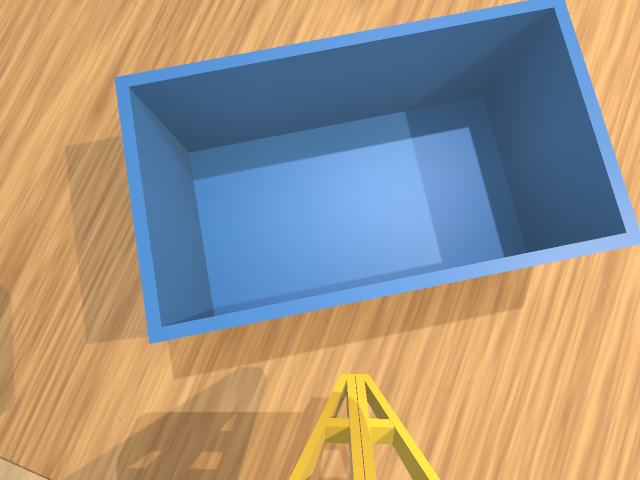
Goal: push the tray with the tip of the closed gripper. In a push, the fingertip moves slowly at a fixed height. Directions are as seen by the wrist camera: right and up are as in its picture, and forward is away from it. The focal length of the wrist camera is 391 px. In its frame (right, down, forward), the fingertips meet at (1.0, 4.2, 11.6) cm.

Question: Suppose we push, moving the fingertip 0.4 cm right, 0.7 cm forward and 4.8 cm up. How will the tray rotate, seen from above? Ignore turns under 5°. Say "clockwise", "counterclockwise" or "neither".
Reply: neither
